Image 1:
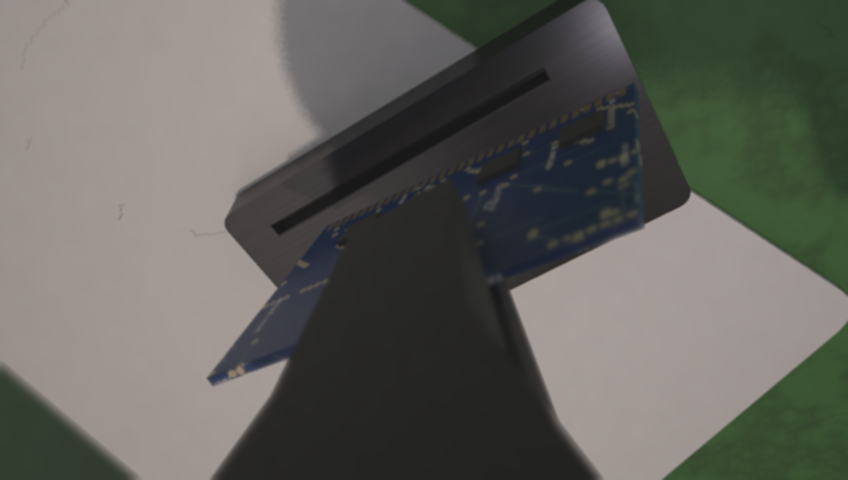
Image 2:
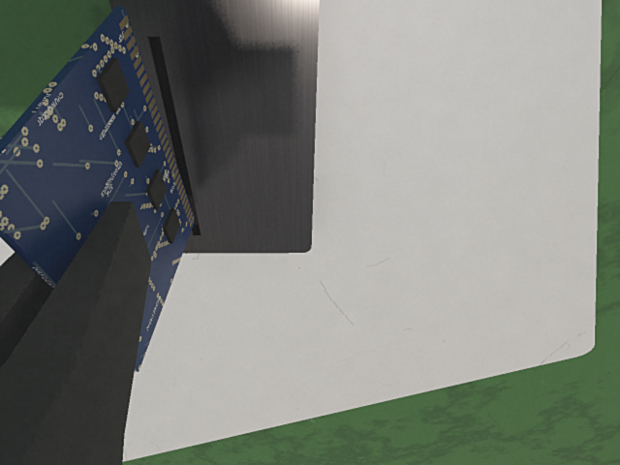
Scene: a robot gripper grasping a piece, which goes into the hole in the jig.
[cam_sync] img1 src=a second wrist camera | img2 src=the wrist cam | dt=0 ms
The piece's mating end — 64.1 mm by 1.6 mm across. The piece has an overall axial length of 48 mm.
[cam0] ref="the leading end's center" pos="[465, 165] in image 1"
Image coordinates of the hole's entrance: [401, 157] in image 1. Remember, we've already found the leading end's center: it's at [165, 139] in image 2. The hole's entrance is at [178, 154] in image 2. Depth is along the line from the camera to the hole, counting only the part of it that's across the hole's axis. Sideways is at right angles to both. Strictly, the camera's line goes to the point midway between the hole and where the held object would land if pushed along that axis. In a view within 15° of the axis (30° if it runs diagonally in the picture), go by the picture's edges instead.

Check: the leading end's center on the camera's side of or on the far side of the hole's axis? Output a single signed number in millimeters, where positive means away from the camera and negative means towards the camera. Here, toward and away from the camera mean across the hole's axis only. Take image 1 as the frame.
-4.4

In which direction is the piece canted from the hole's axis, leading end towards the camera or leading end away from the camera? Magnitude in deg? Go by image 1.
Away, 1°

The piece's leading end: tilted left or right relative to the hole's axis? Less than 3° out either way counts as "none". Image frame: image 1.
Right

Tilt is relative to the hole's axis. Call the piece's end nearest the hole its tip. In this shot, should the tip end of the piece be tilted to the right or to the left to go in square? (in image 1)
It should be tilted to the left.

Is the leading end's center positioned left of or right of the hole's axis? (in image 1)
Right

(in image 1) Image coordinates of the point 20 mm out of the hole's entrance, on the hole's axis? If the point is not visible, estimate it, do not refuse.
[398, 203]

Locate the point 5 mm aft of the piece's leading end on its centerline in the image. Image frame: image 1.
[459, 176]

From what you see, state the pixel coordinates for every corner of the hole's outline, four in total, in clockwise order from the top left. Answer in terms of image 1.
[271, 226], [542, 69], [548, 80], [278, 235]

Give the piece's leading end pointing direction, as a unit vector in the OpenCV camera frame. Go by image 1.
[0.25, -0.48, 0.84]

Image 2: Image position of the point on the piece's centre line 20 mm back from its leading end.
[136, 198]

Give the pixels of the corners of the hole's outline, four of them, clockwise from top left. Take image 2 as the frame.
[148, 38], [159, 38], [200, 235], [192, 235]

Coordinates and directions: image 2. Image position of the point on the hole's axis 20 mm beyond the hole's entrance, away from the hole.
[162, 193]

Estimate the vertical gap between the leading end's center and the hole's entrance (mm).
14.5 mm

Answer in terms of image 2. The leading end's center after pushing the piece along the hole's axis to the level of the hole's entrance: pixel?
[178, 113]

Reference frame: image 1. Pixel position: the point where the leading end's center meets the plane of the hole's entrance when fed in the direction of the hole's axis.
[461, 135]

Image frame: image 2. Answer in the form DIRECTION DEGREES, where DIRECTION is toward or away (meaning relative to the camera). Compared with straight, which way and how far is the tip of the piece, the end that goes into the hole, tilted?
toward 14

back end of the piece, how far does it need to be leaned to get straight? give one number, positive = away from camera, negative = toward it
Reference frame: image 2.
-14°
